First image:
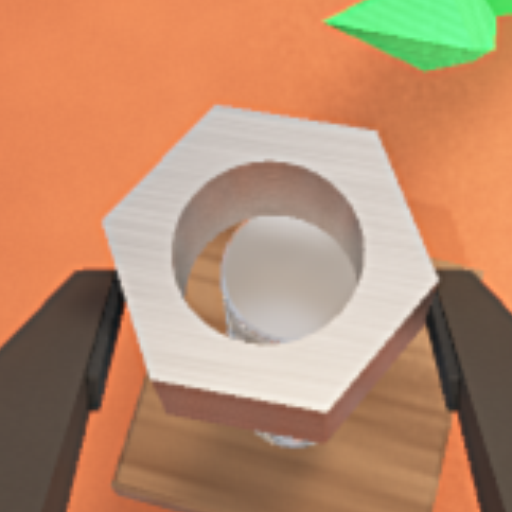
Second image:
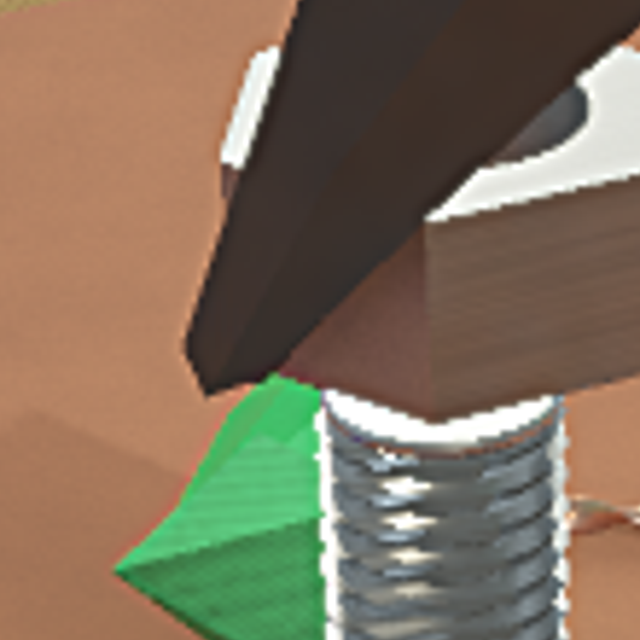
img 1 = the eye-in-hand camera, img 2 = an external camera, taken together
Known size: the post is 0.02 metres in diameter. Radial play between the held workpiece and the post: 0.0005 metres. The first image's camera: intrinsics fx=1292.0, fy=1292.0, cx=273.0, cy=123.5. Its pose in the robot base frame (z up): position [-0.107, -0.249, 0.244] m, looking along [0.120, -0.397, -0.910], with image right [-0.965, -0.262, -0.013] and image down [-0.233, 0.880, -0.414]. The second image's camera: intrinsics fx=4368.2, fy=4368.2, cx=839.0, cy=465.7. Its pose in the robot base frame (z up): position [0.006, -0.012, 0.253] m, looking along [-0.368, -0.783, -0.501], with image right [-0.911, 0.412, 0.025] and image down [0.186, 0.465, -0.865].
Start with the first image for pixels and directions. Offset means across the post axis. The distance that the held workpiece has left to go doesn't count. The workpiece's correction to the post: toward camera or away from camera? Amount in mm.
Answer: Away from camera, 6.7 mm.
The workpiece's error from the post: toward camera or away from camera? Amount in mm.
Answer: Toward camera, 6.7 mm.
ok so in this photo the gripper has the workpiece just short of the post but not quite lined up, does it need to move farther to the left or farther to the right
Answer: farther to the right
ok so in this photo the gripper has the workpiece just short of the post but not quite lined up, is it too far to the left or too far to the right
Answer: too far to the left
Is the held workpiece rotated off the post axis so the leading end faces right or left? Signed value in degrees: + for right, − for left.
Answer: 1
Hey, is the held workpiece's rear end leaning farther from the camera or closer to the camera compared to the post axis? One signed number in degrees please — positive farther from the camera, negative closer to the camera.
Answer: 0
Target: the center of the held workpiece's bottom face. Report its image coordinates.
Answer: x=272, y=297
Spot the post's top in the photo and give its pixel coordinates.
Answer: x=294, y=270
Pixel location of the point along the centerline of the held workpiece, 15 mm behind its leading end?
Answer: x=268, y=256
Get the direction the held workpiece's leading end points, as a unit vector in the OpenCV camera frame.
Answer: [0.03, 0.42, 0.91]
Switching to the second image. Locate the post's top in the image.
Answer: x=441, y=384
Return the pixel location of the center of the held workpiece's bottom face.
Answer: x=459, y=310
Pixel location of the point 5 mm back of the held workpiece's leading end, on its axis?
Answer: x=457, y=252
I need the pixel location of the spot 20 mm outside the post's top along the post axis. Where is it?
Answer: x=436, y=157
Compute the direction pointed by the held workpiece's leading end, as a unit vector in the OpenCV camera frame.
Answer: [-0.01, 0.86, 0.50]
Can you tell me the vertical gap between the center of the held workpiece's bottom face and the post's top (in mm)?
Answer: 10.5 mm
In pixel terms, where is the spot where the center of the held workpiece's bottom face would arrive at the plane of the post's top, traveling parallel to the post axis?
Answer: x=462, y=428
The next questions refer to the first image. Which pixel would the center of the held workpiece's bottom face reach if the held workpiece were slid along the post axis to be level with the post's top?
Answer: x=273, y=321
